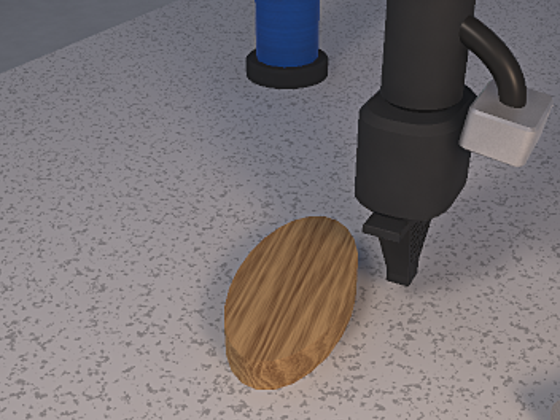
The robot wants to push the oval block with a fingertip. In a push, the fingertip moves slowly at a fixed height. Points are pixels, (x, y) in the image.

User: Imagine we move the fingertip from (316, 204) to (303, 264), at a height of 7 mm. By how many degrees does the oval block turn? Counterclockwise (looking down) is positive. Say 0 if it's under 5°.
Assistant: 0
